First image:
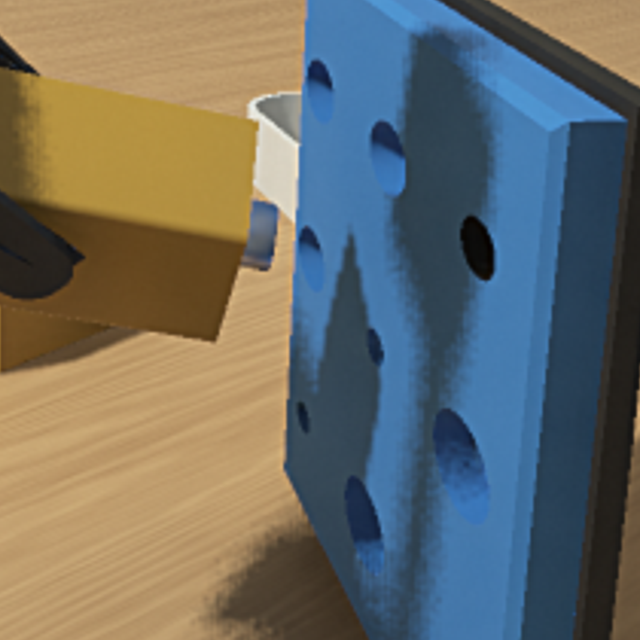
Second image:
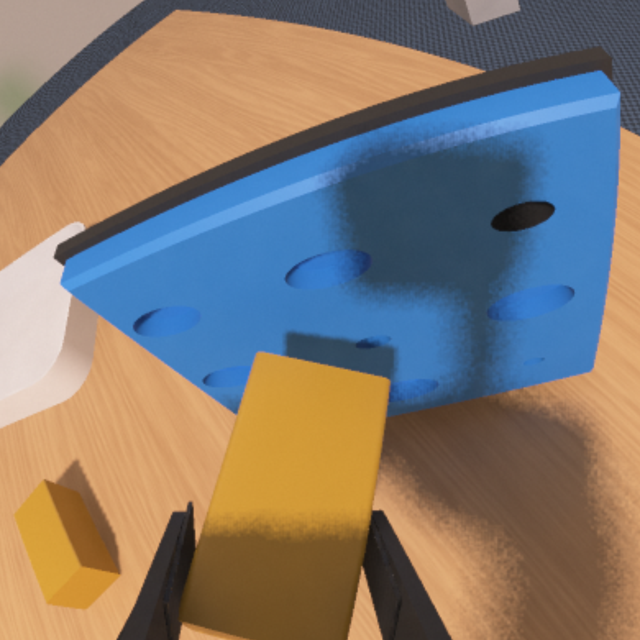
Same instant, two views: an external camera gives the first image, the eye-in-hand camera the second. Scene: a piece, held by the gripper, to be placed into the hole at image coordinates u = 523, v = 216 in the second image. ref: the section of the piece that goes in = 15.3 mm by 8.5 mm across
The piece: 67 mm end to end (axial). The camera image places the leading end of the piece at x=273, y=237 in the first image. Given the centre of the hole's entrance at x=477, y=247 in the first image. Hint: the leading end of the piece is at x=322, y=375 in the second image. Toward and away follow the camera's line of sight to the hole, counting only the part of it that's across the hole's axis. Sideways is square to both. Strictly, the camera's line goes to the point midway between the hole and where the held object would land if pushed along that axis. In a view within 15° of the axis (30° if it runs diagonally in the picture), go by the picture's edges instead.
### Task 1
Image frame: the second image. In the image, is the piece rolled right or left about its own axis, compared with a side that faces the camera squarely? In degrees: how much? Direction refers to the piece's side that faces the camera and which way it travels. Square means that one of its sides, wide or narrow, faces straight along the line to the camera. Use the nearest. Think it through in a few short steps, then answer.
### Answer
Across its tip, its midline runs from x=294, y=369 to x=349, y=380
Square to the camera, that would run from x=294, y=369 to x=349, y=381
So it's rolled about 1° left
Answer: Left, 1 degree

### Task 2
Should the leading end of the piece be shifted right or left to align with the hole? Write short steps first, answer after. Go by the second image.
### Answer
Tip at x=322, y=375, hole at x=523, y=216
Gap along the axis ≈ 17.5 mm
Pushed straight in, it lands at x=318, y=318
Its miss has a component of 223.9 px left
Scale that way ≈ 4.06 px/mm
Offset = 223.9 / 4.06 = 55.1 mm
Answer: Right

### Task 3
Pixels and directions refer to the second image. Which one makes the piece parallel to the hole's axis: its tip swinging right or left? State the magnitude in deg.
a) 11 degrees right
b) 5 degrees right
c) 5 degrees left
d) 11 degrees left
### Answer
d

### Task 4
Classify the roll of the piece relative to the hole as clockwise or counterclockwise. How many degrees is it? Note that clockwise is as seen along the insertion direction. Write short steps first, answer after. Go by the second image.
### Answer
Across its tip, its midline runs from x=294, y=369 to x=349, y=380
Matched to the hole, that would run from x=296, y=377 to x=348, y=373
So it's rolled about 28° clockwise
Answer: Clockwise, 28 degrees

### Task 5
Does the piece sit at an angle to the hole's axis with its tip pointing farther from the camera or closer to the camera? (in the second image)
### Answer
Farther

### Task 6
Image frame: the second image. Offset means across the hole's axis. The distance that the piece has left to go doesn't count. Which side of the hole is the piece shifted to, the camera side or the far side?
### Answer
The far side, 23.6 mm.

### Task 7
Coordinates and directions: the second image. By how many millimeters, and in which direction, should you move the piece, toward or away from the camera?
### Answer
23.6 mm toward the camera
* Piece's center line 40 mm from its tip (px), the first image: x=47, y=195
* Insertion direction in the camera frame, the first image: [0.93, -0.02, 0.37]
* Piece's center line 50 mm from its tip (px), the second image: x=277, y=569
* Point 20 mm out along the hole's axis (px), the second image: x=551, y=287
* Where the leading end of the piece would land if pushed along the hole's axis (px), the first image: x=366, y=233

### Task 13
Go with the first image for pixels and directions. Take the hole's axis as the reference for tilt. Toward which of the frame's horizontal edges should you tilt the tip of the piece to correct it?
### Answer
Toward the top edge
